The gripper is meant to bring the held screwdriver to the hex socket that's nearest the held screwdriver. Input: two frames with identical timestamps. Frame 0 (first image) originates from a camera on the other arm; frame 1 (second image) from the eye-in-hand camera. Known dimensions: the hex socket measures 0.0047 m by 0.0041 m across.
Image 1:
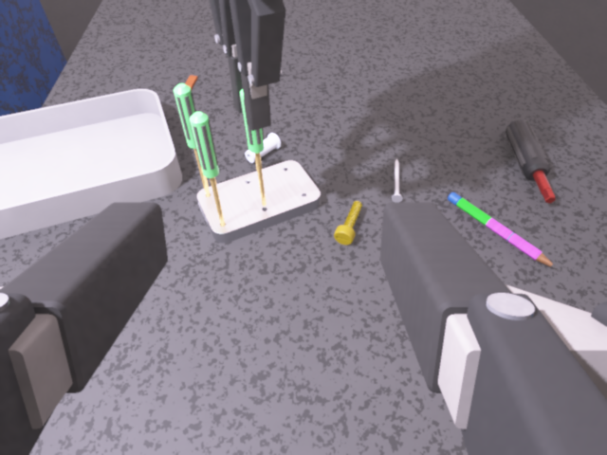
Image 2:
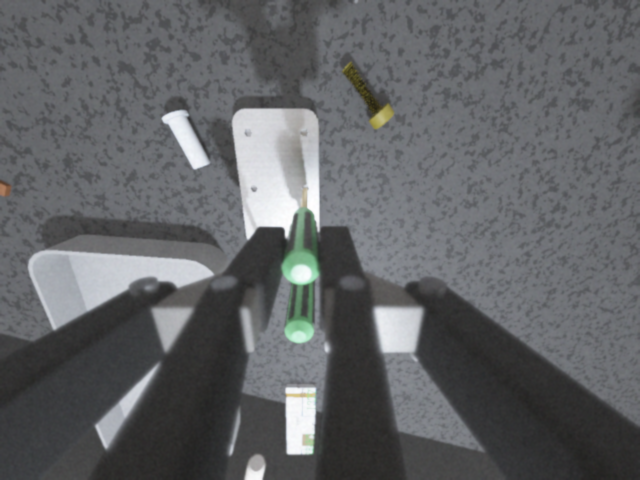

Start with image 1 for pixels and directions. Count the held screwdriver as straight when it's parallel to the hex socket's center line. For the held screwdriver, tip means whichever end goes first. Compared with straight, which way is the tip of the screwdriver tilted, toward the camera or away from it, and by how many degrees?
Away from the camera, 1.6°

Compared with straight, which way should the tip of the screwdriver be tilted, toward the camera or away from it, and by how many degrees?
Toward the camera, 1.6°
